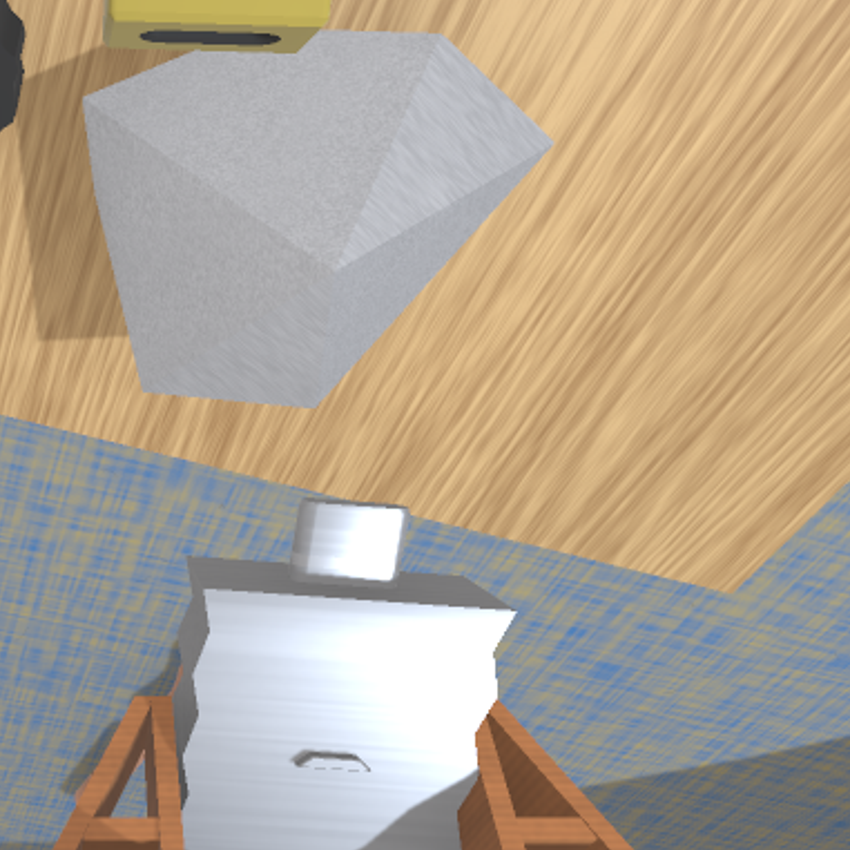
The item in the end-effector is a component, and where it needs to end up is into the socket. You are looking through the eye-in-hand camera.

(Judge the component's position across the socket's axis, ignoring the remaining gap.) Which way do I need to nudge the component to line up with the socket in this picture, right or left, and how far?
Left, 11.8 mm
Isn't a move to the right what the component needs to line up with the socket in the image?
No
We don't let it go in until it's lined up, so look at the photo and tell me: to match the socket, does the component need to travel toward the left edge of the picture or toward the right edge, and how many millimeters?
Toward the left edge, 11.8 mm
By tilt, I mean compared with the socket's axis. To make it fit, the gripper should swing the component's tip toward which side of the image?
Left
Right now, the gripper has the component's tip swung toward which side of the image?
Right
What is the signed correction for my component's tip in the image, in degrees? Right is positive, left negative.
-3°
